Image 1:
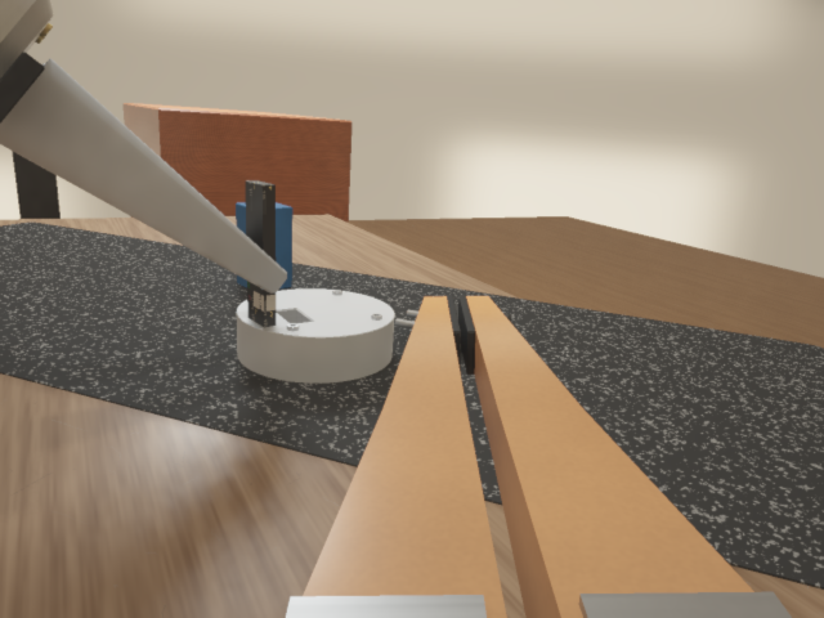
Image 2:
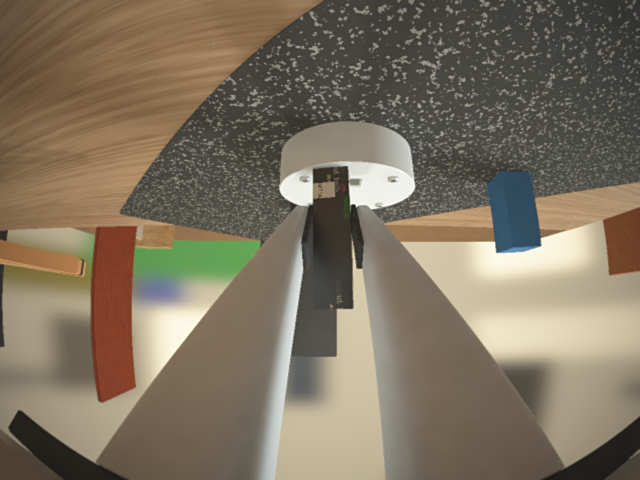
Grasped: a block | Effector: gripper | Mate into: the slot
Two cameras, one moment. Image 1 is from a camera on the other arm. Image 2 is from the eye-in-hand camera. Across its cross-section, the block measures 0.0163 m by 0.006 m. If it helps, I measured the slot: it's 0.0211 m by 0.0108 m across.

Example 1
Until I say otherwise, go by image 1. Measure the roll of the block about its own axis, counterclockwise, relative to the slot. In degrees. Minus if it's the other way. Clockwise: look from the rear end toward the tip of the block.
8

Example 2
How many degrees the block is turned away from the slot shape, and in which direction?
8° counterclockwise

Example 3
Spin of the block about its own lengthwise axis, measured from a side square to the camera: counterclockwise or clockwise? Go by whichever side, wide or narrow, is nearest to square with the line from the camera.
Counterclockwise

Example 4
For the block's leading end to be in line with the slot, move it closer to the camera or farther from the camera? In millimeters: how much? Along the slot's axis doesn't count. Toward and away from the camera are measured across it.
10.4 mm farther

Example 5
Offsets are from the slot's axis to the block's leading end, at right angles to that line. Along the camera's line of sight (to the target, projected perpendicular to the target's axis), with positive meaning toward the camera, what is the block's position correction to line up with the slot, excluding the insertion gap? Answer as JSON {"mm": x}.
{"mm": -10.4}

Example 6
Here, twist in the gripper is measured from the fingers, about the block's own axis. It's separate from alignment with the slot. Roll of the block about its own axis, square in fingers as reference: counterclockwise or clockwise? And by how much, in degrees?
8 deg counterclockwise

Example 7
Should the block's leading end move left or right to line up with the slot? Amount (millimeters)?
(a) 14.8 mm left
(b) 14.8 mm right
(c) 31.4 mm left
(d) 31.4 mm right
b

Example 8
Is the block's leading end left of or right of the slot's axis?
Left

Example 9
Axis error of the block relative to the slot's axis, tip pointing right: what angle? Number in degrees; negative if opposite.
0
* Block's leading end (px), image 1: (261, 321)
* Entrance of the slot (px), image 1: (294, 315)
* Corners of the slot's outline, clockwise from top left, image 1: (275, 310), (296, 308), (313, 321), (291, 323)
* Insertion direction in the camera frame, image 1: [-0.07, 0.95, 0.30]
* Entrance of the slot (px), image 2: (340, 183)
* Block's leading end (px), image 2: (331, 169)
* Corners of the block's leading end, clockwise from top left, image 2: (312, 168), (347, 165), (349, 171), (315, 173)
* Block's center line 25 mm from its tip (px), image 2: (332, 221)
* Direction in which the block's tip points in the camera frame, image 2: [-0.01, -0.98, 0.18]
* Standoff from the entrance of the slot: 0.5 mm
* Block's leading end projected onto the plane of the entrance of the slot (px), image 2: (331, 168)
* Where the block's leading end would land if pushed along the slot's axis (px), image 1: (261, 322)

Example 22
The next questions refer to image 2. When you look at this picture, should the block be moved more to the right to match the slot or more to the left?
right

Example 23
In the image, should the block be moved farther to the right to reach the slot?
Yes
